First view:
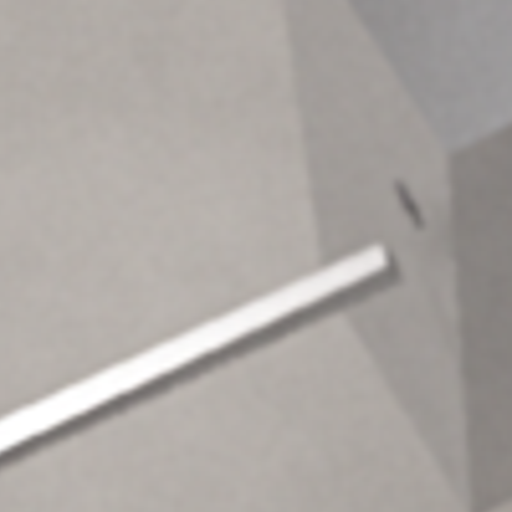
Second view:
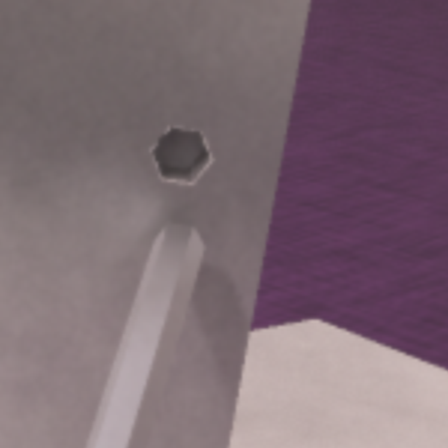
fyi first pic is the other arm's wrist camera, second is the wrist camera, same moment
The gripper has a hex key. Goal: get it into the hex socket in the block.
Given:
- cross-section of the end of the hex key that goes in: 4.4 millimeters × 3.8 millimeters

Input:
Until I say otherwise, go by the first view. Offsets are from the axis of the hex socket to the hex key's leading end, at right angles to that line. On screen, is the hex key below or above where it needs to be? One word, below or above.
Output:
below

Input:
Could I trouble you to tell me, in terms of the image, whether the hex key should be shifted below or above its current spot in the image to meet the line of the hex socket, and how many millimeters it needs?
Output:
Above, 4.0 mm

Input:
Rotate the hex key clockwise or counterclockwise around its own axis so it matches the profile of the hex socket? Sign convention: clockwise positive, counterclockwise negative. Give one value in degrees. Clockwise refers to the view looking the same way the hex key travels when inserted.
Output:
6

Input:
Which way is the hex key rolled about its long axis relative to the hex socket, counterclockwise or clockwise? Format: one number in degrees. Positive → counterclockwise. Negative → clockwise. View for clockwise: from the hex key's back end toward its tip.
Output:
6

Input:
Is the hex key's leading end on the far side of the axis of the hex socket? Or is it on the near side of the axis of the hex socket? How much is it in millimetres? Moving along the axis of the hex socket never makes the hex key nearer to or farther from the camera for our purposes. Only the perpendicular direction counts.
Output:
Far side, 5.7 mm

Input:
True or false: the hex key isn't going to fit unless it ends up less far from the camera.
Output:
True

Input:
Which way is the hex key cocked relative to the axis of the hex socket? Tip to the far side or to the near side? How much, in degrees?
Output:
Near side, 20°

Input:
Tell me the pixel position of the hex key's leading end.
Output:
(392, 263)

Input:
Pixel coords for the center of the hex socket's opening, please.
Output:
(409, 205)

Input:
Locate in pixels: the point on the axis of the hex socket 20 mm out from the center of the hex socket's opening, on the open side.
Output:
(212, 302)

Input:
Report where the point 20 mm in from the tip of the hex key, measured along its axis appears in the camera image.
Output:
(201, 353)

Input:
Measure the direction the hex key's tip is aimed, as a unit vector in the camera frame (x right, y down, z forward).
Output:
[0.90, -0.41, -0.13]

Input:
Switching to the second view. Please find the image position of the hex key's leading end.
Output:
(180, 241)

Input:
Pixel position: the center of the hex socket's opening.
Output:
(181, 155)

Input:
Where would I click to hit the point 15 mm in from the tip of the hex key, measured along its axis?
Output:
(150, 337)

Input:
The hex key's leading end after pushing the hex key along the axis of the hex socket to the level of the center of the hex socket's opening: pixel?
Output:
(178, 234)

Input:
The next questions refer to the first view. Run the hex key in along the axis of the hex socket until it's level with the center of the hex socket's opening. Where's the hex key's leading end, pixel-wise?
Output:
(417, 250)

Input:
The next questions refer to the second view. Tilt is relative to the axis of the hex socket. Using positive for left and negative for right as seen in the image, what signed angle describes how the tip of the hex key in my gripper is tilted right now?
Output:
-13°

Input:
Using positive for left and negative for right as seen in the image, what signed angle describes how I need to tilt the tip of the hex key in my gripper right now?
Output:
13°
